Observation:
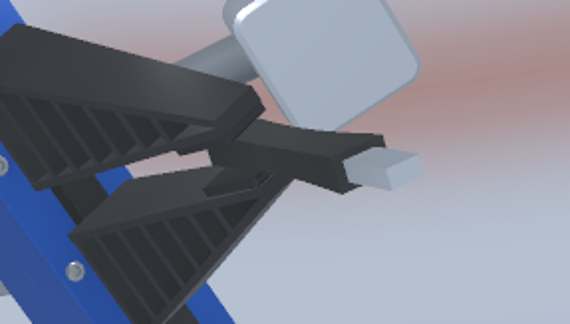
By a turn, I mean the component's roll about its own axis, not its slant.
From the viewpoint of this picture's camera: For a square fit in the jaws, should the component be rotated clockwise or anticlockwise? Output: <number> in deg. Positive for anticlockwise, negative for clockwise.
15
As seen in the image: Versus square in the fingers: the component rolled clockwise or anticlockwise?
clockwise
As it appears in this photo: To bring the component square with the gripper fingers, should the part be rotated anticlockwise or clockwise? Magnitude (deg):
15° anticlockwise
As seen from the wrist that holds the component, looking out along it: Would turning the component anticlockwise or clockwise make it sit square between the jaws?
clockwise
